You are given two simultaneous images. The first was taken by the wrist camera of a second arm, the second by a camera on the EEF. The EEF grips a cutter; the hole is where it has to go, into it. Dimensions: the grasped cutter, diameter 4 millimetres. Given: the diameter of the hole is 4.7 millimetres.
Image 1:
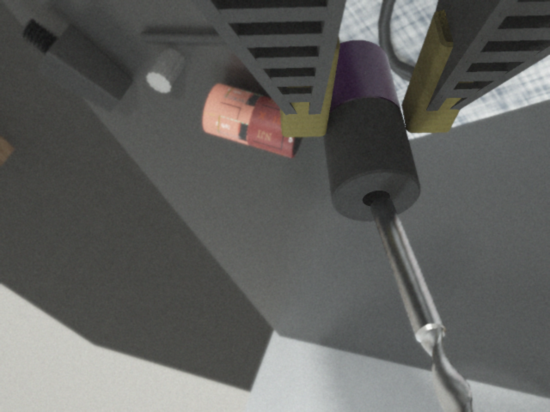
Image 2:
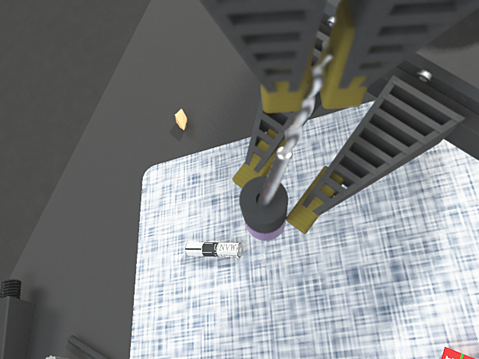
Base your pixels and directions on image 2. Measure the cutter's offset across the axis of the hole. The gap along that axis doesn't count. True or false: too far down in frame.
True
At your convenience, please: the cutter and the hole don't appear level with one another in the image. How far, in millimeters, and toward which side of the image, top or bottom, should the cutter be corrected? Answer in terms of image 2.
Toward the top, 1.5 mm
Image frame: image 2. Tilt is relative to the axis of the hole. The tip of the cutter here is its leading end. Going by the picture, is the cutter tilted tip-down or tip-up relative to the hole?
tip-down
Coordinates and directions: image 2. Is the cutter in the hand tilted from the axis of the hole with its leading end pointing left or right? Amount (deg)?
12 deg left
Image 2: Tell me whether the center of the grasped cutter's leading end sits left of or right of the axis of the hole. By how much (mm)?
0.0 mm
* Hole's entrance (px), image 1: [376, 198]
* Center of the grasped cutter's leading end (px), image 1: [381, 205]
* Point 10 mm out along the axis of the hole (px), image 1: [386, 249]
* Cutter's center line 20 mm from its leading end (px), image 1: [414, 290]
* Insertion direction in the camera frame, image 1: [-0.04, -0.82, 0.57]
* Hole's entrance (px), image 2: [263, 199]
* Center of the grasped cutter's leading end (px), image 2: [263, 203]
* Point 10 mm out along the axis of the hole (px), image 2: [262, 190]
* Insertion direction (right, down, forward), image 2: [0.07, 0.29, 0.95]
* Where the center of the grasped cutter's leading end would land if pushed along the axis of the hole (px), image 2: [263, 204]
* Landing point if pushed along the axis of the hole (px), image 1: [380, 202]
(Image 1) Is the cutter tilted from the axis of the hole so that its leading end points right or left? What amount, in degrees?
6 deg left
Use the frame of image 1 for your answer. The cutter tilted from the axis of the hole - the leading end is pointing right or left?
Left
